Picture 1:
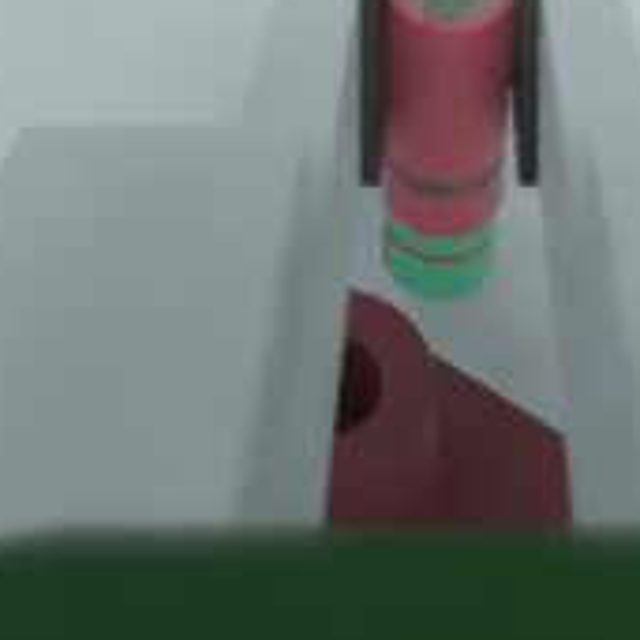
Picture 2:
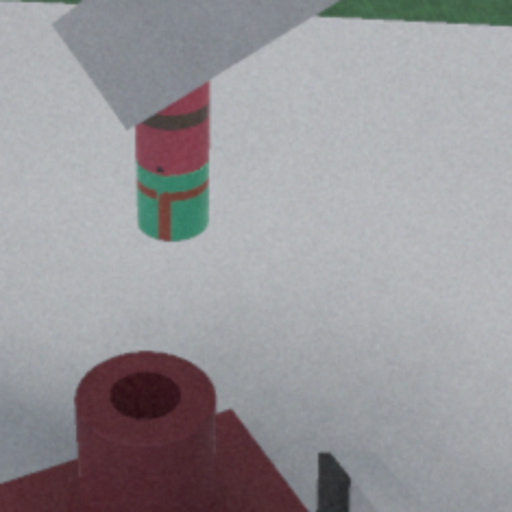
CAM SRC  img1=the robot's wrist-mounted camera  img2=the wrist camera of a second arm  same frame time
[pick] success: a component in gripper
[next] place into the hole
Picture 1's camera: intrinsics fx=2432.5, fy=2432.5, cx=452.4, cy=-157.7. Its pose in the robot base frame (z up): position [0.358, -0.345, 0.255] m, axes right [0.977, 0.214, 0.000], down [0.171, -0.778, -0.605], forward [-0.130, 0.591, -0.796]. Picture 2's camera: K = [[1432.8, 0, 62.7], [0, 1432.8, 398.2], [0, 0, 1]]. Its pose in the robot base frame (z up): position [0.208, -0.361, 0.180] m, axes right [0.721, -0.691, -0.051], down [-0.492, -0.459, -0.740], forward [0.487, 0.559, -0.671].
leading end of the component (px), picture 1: (440, 251)
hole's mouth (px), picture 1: (326, 384)
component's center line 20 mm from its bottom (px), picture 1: (445, 135)
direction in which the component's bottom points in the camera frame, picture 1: [-0.03, 0.62, 0.78]
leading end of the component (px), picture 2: (172, 223)
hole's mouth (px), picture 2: (145, 395)
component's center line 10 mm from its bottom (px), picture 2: (172, 164)
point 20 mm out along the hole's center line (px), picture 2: (143, 292)
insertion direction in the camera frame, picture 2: [0.05, 0.74, 0.67]
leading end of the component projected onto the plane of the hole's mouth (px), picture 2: (172, 350)
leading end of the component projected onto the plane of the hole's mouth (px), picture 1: (441, 367)
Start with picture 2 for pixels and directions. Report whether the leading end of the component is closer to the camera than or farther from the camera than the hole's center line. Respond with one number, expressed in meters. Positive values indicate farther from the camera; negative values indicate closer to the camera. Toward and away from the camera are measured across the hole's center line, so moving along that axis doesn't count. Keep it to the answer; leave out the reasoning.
0.0106
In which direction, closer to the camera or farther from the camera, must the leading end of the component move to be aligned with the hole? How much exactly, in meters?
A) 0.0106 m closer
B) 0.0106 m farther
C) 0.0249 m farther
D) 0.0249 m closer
A
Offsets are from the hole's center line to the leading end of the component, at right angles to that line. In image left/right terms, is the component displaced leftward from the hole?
No
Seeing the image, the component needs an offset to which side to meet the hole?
The left
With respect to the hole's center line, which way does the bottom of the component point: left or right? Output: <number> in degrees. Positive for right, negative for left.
0
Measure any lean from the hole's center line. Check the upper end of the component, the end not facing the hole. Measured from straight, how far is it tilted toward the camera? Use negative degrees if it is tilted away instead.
-2°
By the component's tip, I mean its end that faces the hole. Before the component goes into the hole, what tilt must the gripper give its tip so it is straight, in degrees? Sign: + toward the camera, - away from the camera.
-2°
